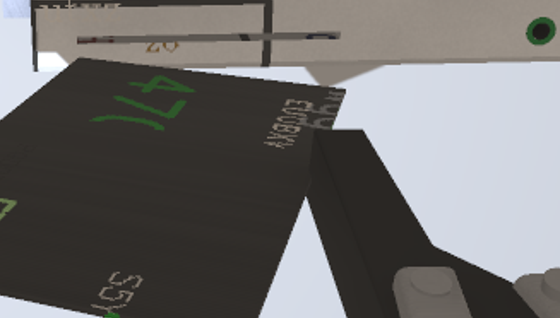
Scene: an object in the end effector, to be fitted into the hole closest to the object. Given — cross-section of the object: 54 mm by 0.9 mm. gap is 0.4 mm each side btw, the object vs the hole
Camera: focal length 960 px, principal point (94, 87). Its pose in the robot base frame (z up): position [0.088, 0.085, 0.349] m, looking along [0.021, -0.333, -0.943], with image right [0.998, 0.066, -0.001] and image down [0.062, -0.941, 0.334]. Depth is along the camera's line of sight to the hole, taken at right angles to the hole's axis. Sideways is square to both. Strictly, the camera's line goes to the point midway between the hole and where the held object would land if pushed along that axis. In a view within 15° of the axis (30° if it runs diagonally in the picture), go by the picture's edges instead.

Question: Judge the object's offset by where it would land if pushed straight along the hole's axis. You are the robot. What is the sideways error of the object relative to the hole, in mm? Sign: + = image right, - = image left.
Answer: -2.9 mm

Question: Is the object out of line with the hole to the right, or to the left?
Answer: left

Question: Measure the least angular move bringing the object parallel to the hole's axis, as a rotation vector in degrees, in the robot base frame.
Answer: [-2, 21, 0]

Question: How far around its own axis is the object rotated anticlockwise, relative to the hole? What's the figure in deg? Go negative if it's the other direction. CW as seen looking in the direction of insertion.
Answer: -1

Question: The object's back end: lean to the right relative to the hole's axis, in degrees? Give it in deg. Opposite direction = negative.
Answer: -20

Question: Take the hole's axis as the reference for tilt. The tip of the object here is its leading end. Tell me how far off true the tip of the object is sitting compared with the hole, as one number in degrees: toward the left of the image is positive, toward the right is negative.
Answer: -20°

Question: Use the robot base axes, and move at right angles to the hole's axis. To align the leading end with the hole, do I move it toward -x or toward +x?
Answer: +x

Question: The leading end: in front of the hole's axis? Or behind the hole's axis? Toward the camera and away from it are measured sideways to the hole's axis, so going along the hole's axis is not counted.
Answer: Behind

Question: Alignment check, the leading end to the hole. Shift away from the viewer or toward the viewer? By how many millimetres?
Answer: 3.2 mm toward
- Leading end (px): (206, 74)
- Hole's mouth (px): (208, 37)
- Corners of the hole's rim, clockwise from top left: (80, 36), (337, 31), (336, 39), (80, 44)
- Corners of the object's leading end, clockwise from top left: (85, 57), (338, 87), (338, 92), (85, 61)
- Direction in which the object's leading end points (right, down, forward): [0.36, -0.32, 0.88]
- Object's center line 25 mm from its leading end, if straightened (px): (222, 120)
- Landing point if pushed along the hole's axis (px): (200, 56)
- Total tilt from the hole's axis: 21 degrees
